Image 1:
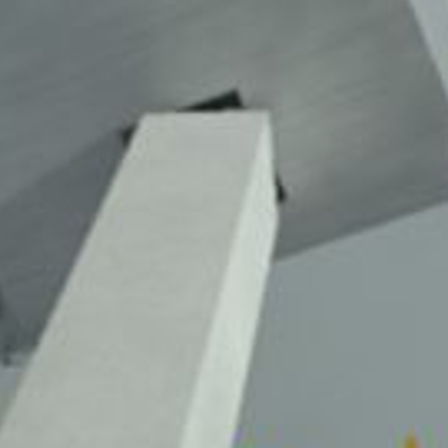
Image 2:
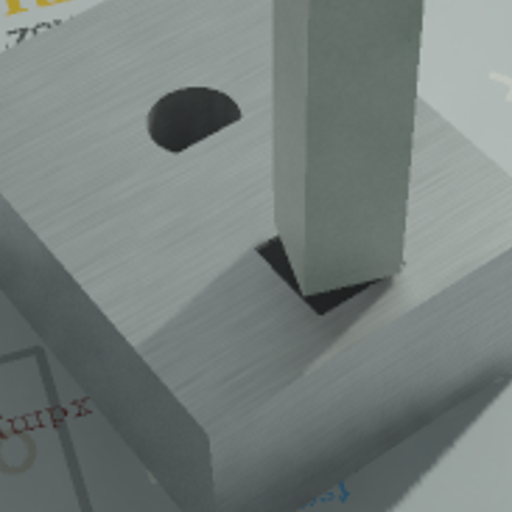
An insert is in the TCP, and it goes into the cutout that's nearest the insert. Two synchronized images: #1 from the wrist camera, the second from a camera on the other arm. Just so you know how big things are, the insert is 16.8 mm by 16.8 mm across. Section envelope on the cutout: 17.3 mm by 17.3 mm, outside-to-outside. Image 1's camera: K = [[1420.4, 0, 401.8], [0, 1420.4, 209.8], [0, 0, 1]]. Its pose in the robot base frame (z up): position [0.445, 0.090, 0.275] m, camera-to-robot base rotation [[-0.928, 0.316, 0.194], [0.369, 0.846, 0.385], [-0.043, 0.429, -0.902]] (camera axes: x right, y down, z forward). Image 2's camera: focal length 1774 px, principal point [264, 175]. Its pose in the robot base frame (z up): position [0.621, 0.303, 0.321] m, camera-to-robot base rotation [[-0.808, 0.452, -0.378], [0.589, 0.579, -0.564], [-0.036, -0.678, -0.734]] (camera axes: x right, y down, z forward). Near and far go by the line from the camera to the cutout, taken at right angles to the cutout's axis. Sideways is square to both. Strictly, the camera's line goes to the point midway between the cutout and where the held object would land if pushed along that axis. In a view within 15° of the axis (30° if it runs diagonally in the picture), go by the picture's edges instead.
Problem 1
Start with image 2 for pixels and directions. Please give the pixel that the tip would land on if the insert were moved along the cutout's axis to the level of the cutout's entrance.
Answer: [336, 252]

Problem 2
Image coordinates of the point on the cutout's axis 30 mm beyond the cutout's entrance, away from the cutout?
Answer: [328, 129]

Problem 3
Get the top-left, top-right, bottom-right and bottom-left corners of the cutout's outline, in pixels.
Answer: [257, 249], [339, 201], [403, 263], [320, 314]

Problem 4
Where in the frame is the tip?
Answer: [336, 250]

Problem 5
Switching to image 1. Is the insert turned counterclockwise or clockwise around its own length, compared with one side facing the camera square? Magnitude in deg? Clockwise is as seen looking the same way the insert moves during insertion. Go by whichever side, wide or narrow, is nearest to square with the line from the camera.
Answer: Counterclockwise, 21°

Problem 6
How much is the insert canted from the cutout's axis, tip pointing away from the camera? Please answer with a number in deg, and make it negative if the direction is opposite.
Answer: -1

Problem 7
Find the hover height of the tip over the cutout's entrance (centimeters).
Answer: 0.05 cm

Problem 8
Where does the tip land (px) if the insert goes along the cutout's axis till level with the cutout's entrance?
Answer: [213, 164]

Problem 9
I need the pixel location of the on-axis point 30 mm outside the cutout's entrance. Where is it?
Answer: [162, 268]

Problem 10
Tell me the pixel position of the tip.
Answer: [213, 165]

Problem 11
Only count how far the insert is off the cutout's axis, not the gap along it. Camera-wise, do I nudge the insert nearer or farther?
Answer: farther

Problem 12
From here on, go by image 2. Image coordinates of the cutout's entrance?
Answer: [330, 256]

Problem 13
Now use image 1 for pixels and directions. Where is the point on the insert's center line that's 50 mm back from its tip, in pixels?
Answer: [149, 363]

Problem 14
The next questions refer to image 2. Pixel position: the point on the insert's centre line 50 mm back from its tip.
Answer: [345, 29]

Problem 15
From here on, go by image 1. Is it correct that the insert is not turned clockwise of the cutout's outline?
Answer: No

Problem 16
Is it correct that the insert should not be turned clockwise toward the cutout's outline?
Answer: Yes

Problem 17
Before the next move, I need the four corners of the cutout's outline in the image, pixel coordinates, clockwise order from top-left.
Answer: [121, 133], [235, 92], [286, 200], [175, 239]

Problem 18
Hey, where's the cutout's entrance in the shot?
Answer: [204, 167]
